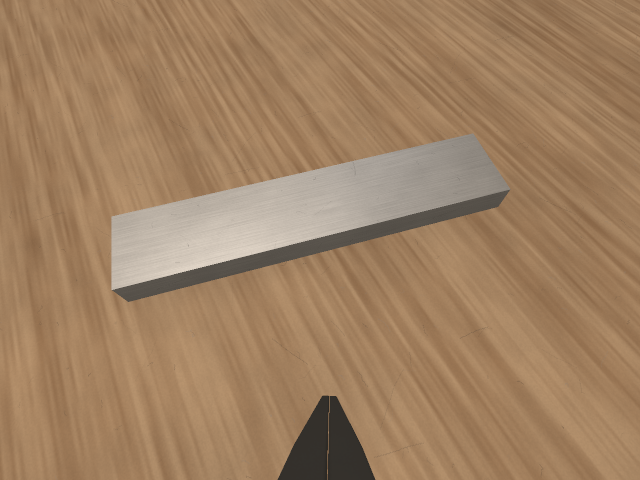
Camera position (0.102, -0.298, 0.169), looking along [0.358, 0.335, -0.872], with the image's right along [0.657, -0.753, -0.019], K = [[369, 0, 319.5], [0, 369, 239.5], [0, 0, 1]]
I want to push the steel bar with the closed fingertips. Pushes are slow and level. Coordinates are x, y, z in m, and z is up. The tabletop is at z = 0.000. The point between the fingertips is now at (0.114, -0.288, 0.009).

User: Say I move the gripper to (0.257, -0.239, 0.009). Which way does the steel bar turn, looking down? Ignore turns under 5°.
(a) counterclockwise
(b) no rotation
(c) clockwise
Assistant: a
